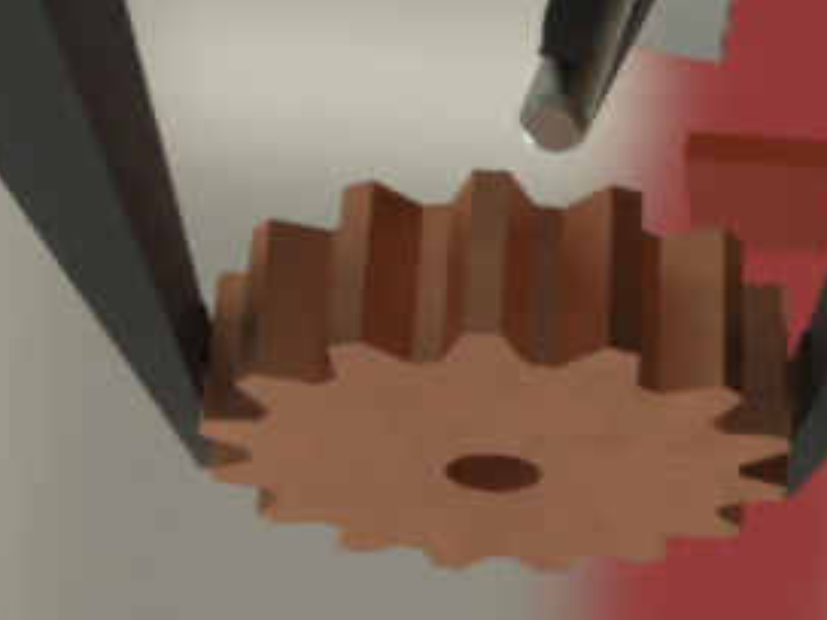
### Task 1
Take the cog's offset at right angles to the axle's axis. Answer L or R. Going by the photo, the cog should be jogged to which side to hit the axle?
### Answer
L

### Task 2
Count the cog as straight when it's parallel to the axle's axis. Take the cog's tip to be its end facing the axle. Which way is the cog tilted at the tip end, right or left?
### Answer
Left

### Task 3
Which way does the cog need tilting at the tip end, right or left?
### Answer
Right

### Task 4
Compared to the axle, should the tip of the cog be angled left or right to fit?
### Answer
Right.

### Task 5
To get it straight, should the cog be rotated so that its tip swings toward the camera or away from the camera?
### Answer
Away from the camera
